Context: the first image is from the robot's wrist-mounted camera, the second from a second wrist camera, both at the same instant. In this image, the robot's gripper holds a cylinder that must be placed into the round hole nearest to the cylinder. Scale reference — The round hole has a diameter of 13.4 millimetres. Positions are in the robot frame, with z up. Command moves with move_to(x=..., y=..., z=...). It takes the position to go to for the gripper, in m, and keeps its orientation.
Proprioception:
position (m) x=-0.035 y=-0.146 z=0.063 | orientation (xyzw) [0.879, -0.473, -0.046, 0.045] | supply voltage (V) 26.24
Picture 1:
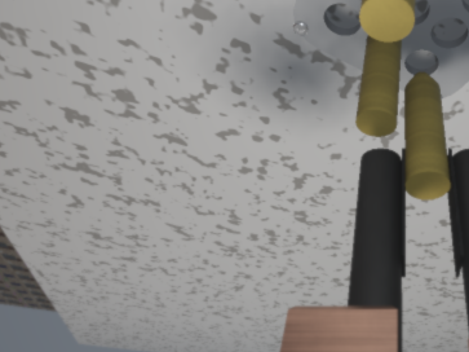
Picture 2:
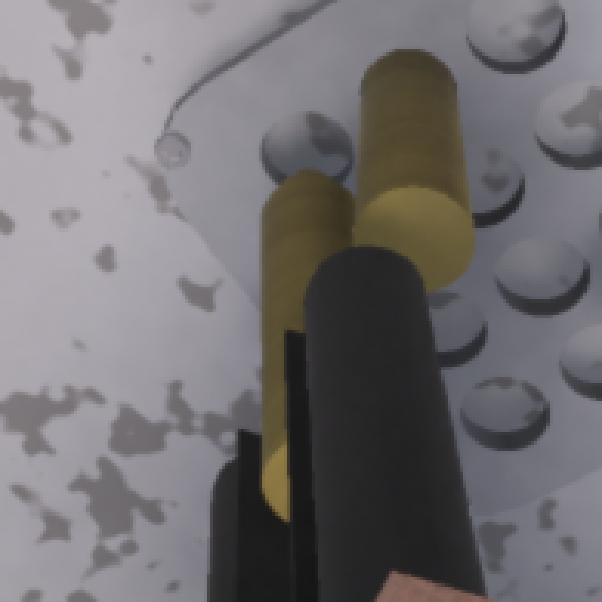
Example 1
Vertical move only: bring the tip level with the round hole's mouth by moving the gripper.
move_to(x=-0.035, y=-0.146, z=0.054)
